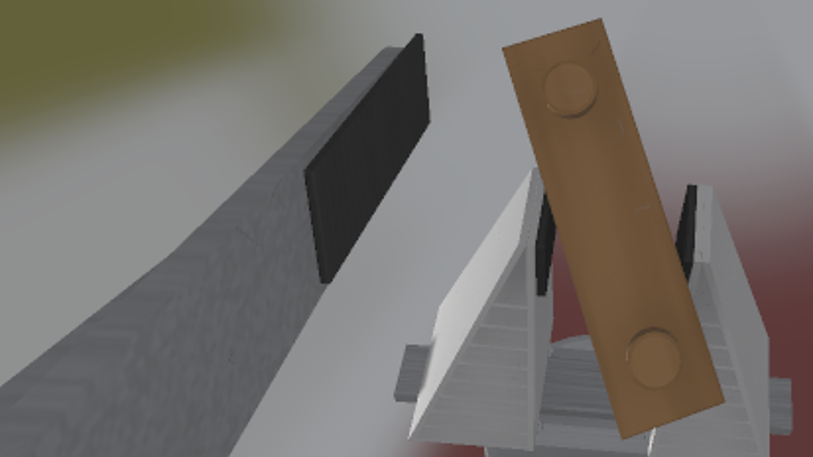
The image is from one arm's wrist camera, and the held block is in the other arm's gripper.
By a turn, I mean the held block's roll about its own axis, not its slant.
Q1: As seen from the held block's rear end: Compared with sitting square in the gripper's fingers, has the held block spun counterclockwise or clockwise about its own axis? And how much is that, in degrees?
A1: Clockwise, 24 degrees
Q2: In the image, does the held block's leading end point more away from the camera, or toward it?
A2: Toward
